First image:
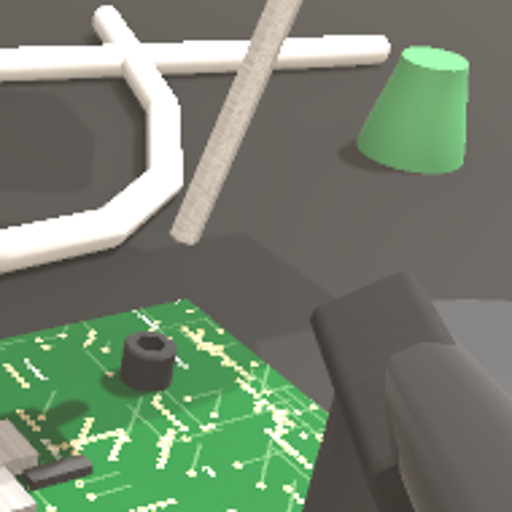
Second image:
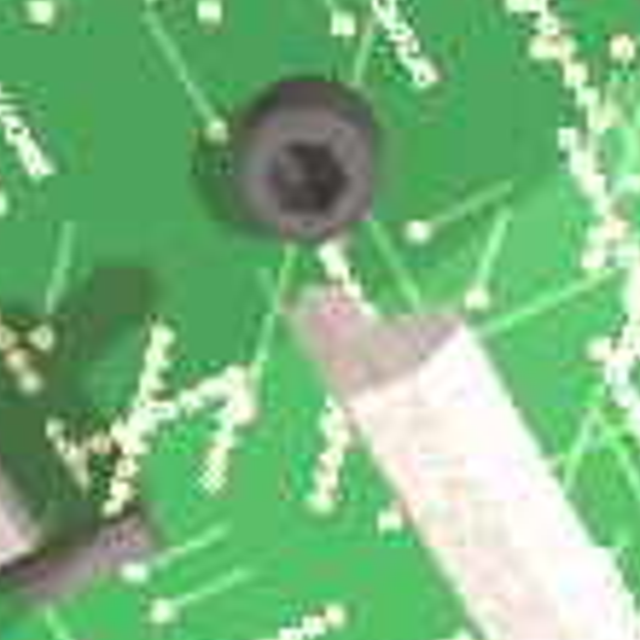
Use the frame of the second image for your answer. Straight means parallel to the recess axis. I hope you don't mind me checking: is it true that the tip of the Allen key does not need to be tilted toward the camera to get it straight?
No
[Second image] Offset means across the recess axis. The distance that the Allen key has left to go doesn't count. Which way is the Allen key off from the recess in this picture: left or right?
right
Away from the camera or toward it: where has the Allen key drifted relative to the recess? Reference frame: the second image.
Away from it
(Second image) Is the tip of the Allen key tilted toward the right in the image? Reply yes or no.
no
